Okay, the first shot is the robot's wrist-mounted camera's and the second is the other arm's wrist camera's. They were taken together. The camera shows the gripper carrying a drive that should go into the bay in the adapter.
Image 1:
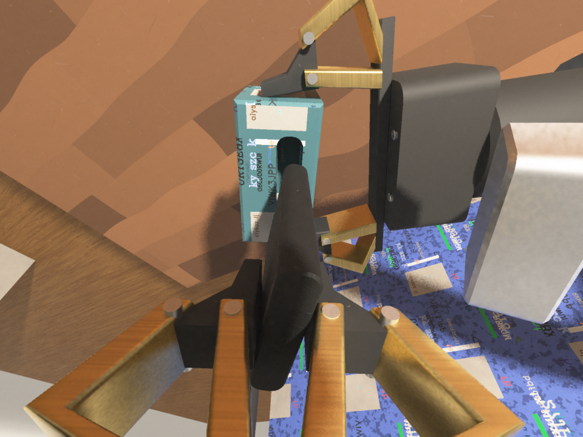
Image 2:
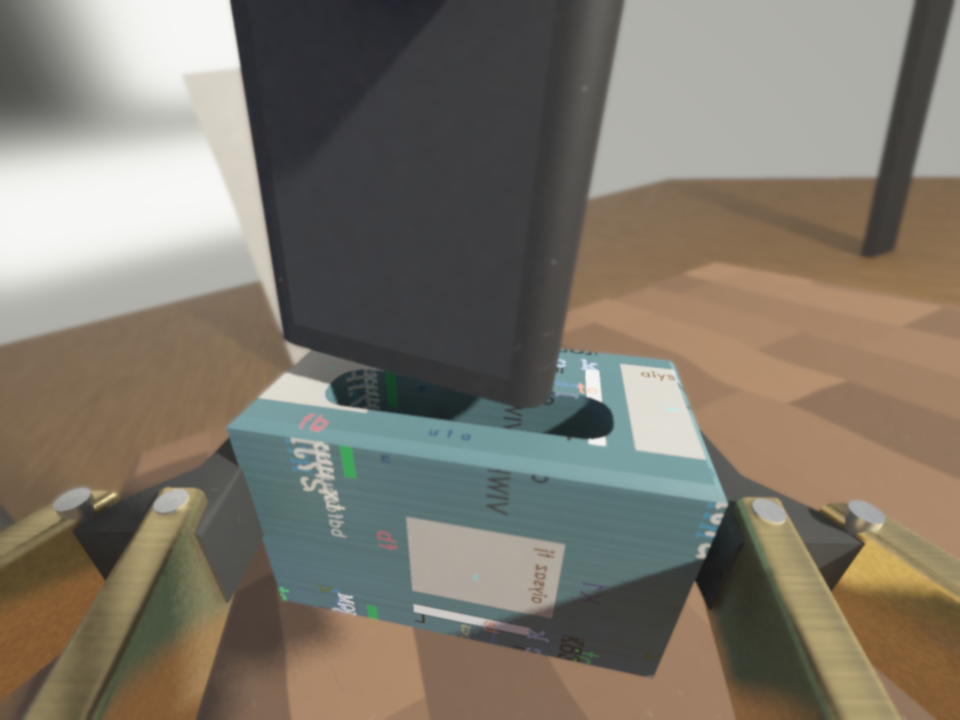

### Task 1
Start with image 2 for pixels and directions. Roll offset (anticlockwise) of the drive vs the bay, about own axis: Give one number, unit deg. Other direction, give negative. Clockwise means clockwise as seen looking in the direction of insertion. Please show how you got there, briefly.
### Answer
Across its leading end, its midline runs from (297, 330) to (545, 397)
Matched to the bay, that would run from (282, 340) to (549, 383)
So it's rolled about 11° clockwise
Final answer: -11
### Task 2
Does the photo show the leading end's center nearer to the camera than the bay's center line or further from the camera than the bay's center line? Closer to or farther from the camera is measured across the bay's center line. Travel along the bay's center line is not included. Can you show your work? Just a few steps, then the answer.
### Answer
Image 2: leading end at (410, 360), bay at (465, 400)
Image 1: leading end at (286, 210), bay at (288, 186)
Let g be the gap along the axis, d the offset away from image 2's camera, and s the offset to the right in image 2
s ≈ -9.5 mm
In image 2 it looks 6.9 mm out along the axis: 0.82 g + 0.57 d + 0.04 s = 6.9
In image 1 it looks -0.9 mm across the axis (right is positive): -0.97 d - 0.24 s = -0.9
Solving: g = 6.6 mm, d = 3.3 mm
Final answer: further
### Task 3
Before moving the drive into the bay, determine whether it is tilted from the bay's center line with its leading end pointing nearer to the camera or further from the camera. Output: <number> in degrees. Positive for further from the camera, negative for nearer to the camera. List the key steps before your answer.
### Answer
Leading end at (410, 360)
50 mm back along its center line: (409, 4)
If it were straight, that would be at (388, 2)
The difference has a component of 0.0 px nearer to the camera
At about 1.73 px/mm, that's 0.0 / 1.73 = 0.0 mm
Its tail end leans asin(0.0 / 50) = 0° that way
Final answer: 0
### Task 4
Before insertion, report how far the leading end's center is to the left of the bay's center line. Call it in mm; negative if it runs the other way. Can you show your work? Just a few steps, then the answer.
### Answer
Leading end at (410, 360), bay at (465, 400)
Gap along the axis ≈ 6.7 mm
Pushed straight in, it lands at (412, 392)
Its miss has a component of 52.4 px to the left
Scale that way ≈ 5.52 px/mm
Offset = 52.4 / 5.52 = 9.5 mm
Final answer: 9.5
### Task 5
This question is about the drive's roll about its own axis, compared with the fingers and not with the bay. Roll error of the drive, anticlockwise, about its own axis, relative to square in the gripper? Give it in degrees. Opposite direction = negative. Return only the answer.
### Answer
-11
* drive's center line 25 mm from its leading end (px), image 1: (285, 237)
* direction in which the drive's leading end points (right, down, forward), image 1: [0.01, -0.50, 0.87]
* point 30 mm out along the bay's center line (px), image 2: (466, 232)
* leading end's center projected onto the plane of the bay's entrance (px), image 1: (286, 203)
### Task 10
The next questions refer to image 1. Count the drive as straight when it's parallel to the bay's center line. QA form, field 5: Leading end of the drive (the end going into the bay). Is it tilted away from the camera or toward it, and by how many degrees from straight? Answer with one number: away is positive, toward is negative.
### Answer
3°
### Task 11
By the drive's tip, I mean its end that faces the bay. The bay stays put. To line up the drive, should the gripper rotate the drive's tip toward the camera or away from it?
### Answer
Rotate the tip 3° toward the camera.
